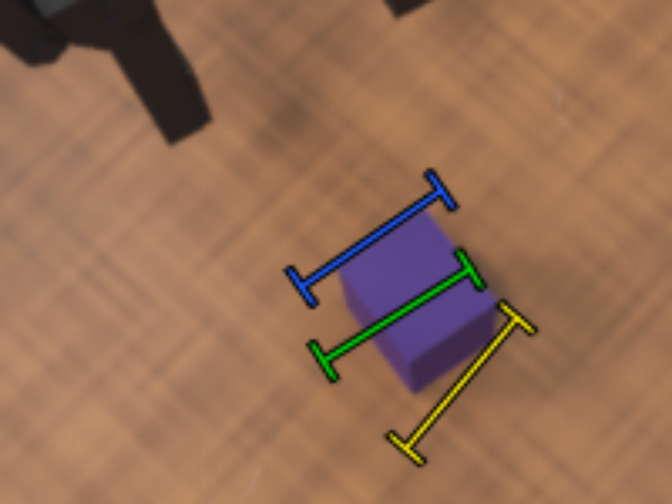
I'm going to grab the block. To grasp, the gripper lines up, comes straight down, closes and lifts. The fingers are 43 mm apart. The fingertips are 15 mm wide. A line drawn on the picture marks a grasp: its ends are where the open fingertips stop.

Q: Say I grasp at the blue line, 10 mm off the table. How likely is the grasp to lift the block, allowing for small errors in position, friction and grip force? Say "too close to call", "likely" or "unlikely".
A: unlikely
